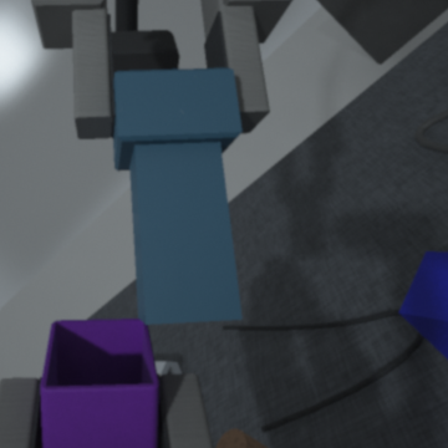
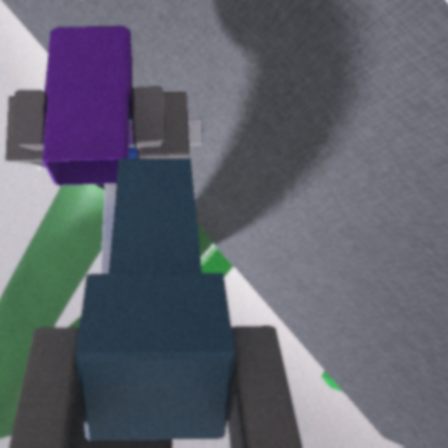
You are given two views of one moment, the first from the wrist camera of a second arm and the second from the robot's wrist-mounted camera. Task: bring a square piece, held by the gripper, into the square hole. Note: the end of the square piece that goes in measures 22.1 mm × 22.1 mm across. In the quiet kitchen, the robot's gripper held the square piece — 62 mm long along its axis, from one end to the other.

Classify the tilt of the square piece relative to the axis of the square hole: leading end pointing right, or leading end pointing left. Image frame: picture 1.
Right

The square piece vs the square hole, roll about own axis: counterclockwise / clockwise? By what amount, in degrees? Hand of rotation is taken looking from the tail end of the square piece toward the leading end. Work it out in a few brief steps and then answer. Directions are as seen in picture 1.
Across its leading end, its midline runs from [141, 320] to [228, 316]
Matched to the square hole, that would run from [141, 320] to [228, 316]
So it's rolled about 0°
So: 0°

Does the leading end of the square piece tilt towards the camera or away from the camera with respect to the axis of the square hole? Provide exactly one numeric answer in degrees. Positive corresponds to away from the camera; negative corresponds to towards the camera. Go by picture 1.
-29

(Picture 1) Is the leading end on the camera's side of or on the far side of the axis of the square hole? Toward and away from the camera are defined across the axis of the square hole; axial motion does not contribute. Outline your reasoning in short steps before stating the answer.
Picture 1: leading end at [185, 318], square hole at [99, 349]
Picture 2: leading end at [155, 185], square hole at [88, 172]
Let g be the gap along the axis, d the offset away from picture 1's camera, and s the offset to the right in picture 1
s ≈ 21.1 mm
In picture 1 it looks 6.7 mm out along the axis: 0.8 g + 0.59 d - 0.07 s = 6.7
In picture 2 it looks 3.8 mm out along the axis: 0.95 g - 0.32 d = 3.8
Solving: g = 6.0 mm, d = 5.8 mm
So: Far side
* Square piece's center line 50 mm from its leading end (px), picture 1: [169, 131]
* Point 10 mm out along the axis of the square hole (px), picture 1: [99, 313]
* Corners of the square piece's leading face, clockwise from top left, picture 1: [138, 317], [217, 313], [242, 319], [145, 324]
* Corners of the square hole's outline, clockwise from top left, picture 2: [45, 161], [122, 158], [126, 182], [57, 185]
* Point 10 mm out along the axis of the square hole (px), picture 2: [87, 204]
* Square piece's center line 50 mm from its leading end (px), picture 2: [155, 344]
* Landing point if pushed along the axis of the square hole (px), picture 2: [154, 167]
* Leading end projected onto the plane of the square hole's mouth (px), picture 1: [184, 339]
